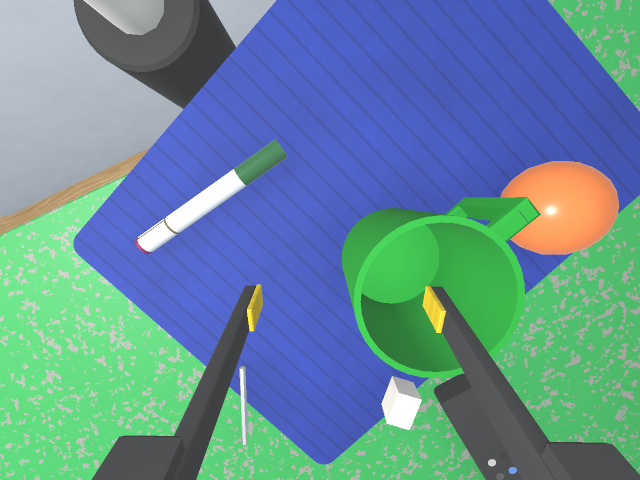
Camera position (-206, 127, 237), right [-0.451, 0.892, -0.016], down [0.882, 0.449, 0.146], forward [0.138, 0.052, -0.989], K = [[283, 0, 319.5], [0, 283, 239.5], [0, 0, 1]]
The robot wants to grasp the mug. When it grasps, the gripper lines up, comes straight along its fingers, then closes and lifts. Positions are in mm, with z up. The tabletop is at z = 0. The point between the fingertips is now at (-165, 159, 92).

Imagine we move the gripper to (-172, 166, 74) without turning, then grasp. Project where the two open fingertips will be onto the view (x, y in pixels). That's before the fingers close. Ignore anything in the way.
(285, 279) and (430, 280)

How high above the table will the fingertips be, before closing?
74 mm

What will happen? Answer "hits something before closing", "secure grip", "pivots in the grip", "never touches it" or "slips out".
secure grip
